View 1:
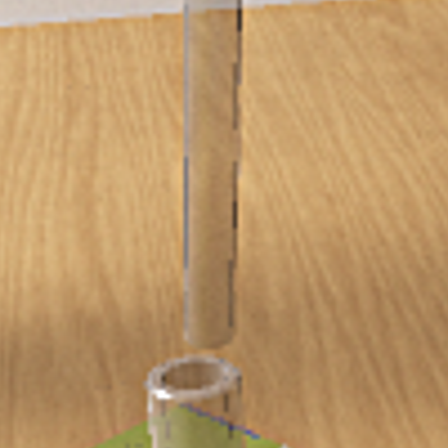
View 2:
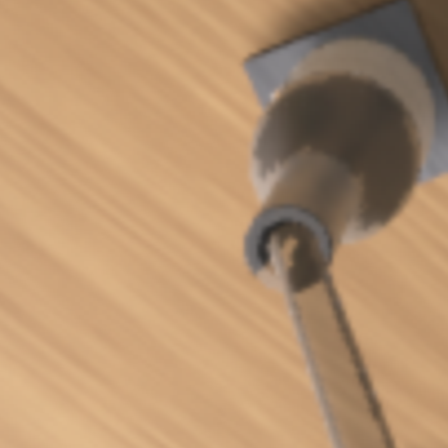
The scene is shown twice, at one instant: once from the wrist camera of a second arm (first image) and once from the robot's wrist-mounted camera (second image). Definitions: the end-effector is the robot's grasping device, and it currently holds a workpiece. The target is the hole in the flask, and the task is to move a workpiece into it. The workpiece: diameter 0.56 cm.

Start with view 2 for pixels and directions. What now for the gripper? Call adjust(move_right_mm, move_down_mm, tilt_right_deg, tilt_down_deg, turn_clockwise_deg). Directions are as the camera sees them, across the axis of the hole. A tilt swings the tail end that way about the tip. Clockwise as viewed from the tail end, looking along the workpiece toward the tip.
adjust(-1.3, 1.5, -13, -6, 0)
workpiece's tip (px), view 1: (208, 333)
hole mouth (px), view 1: (193, 375)
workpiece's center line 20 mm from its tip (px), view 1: (210, 178)
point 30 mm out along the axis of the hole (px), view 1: (171, 112)
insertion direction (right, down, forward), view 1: [0.03, 0.92, 0.40]
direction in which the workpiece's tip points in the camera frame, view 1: [-0.06, 0.81, 0.59]
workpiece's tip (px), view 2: (293, 246)
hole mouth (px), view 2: (287, 249)
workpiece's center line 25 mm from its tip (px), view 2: (320, 323)
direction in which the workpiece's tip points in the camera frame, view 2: [-0.21, -0.39, 0.90]
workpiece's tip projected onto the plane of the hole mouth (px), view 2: (298, 236)
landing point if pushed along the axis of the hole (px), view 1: (211, 373)
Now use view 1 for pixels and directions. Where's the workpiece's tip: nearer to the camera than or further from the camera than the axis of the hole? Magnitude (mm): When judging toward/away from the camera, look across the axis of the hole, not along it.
0.0 mm
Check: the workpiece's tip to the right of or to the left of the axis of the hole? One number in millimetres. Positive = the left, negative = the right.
-2.0
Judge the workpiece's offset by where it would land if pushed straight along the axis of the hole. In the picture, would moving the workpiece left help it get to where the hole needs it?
Yes
